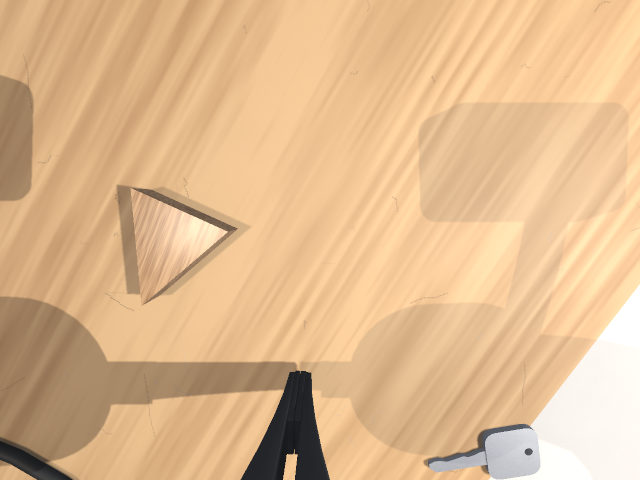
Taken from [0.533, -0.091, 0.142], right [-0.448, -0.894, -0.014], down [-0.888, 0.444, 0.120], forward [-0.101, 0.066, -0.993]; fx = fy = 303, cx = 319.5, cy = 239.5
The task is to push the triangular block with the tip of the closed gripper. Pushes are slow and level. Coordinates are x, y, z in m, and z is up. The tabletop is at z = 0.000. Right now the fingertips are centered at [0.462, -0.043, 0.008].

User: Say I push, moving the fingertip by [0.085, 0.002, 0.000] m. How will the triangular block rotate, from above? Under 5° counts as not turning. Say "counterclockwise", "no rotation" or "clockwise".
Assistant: counterclockwise

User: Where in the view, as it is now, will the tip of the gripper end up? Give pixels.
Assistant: [210, 225]

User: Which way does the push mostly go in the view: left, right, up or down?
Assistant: up

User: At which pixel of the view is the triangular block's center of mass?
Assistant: [175, 240]
